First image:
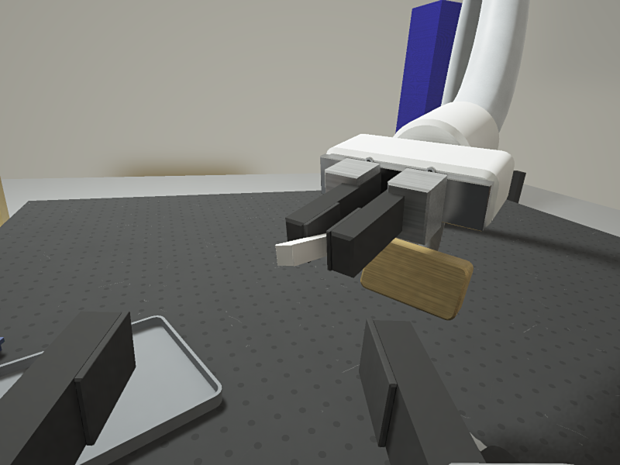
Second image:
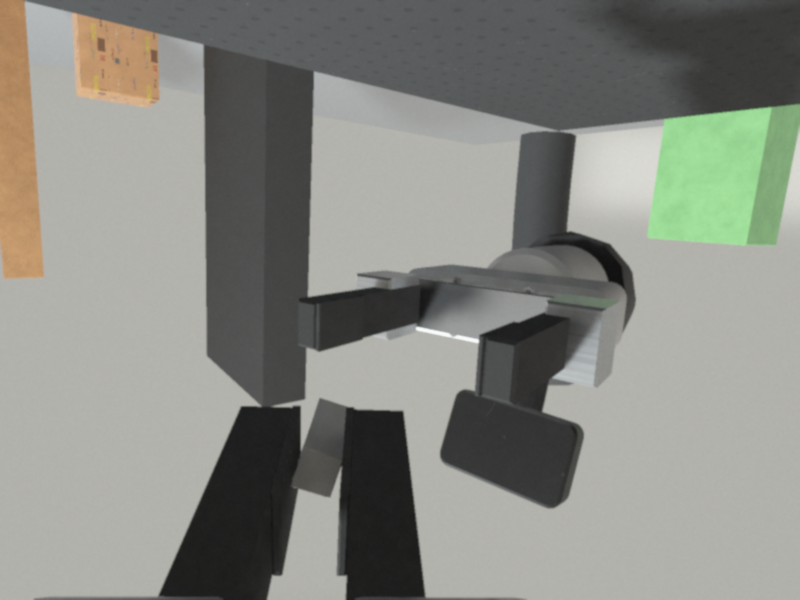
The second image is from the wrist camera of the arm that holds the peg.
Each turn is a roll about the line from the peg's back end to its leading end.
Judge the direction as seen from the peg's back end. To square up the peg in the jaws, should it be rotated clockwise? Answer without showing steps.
no
